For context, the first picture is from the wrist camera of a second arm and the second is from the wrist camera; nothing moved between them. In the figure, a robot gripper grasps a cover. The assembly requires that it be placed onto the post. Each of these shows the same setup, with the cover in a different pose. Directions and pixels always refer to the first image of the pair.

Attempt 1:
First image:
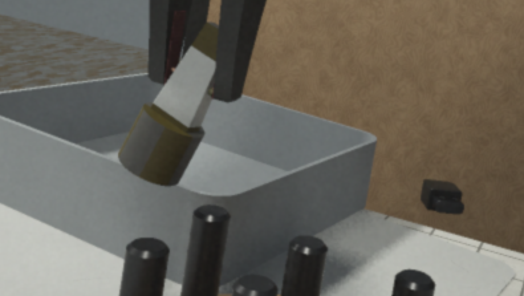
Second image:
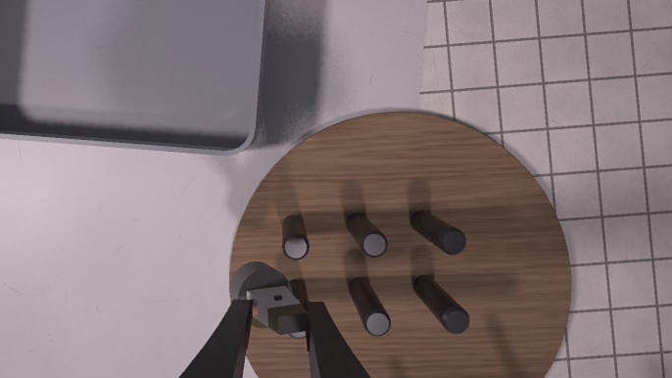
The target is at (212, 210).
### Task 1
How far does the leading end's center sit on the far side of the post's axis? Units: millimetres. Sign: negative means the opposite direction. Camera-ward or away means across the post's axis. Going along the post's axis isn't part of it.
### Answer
-2.0
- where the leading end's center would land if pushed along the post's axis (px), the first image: (143, 205)

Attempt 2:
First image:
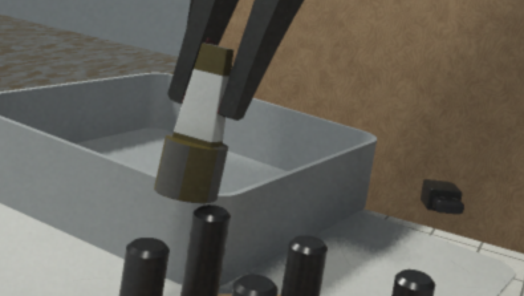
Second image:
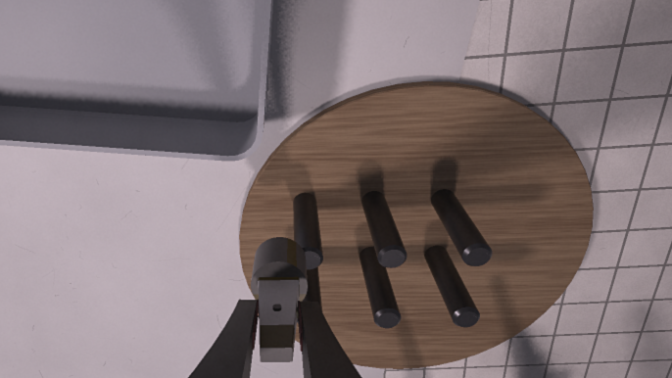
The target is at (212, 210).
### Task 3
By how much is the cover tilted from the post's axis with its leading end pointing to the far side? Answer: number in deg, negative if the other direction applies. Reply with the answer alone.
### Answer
-7
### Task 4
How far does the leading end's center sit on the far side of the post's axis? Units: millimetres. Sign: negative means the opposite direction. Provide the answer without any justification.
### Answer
+7.8
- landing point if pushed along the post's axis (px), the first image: (185, 198)
